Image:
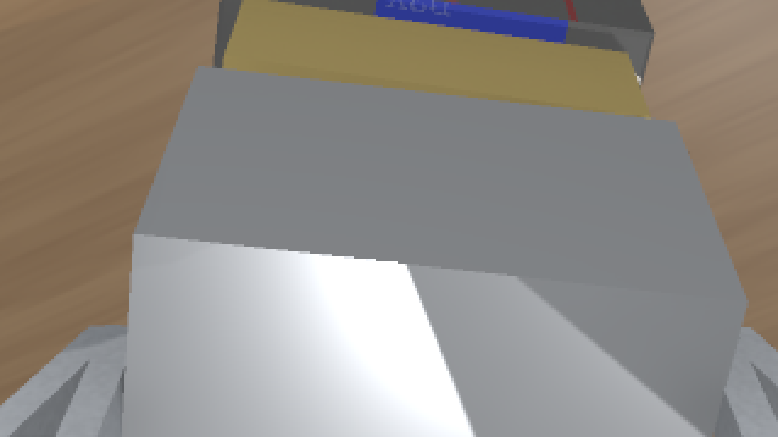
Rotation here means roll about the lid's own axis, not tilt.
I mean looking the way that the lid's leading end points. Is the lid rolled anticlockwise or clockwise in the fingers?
Clockwise
